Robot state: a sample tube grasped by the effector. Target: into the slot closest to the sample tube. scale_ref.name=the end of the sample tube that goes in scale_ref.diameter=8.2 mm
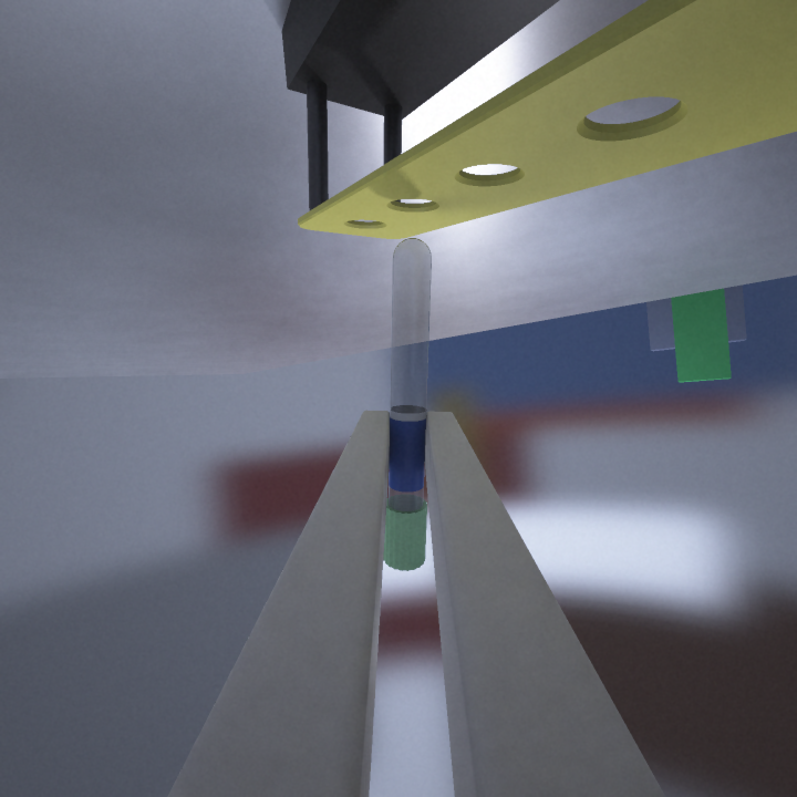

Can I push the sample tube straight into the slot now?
Yes. It's lined up and straight, so guide it straight in.
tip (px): (412, 238)
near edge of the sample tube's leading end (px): (412, 236)
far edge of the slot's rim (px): (413, 211)
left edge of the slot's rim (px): (390, 205)
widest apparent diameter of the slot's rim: 46 px
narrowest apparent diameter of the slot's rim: 11 px
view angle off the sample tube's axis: 81 deg
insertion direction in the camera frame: [0.02, -0.98, -0.21]
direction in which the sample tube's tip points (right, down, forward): [0.02, -0.98, -0.21]
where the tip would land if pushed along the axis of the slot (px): (413, 206)
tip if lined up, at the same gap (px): (412, 238)
